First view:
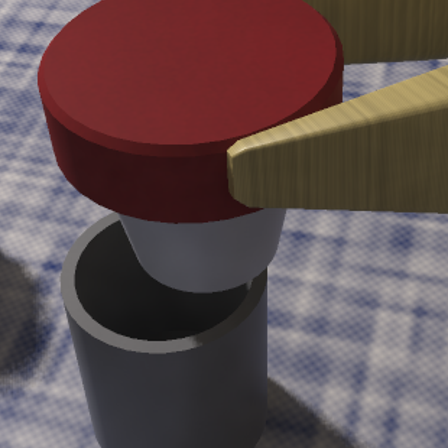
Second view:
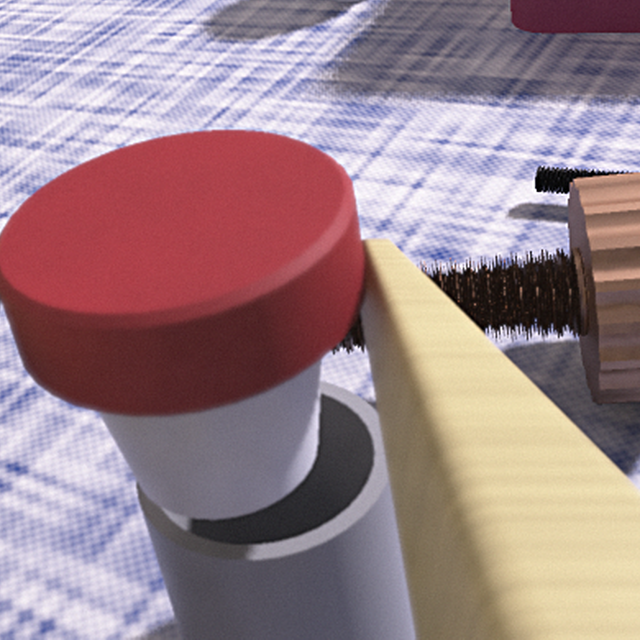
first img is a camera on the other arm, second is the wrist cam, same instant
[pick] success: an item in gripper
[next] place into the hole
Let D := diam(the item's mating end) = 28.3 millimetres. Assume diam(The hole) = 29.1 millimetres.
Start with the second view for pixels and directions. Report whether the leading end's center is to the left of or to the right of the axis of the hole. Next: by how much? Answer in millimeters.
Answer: Left, 4.2 mm

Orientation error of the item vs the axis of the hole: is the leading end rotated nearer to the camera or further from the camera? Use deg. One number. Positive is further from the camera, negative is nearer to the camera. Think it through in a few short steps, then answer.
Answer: Leading end at (225, 452)
30 mm back along its center line: (176, 245)
If it were straight, that would be at (174, 248)
The difference has a component of 2.7 px further from the camera
At about 4.77 px/mm, that's 2.7 / 4.77 = 0.6 mm
Its rear end leans asin(0.6 / 30) = 1° that way, so its leading end points nearer to the camera
=> -1

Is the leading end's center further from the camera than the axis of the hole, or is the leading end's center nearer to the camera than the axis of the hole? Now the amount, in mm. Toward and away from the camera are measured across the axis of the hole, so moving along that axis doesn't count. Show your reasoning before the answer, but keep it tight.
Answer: The second view: leading end at (225, 452), hole at (262, 460)
The first view: leading end at (206, 238), hole at (163, 270)
Let g be the gap along the axis, d the offset away from the second view's camera, and s the offset to the right in the second view
s ≈ -4.2 mm
In the second view it looks 1.9 mm out along the axis: 0.74 g + 0.67 d + 0.01 s = 1.9
In the first view it looks 7.2 mm across the axis (right is positive): -0.95 d - 0.33 s = 7.2
Solving: g = 8.2 mm, d = -6.1 mm
=> Nearer, 6.1 mm
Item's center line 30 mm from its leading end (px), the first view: (191, 79)
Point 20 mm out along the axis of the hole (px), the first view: (153, 177)
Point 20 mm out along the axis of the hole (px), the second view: (234, 338)
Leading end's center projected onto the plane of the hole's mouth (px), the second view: (237, 500)
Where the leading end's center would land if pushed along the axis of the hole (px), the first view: (209, 274)
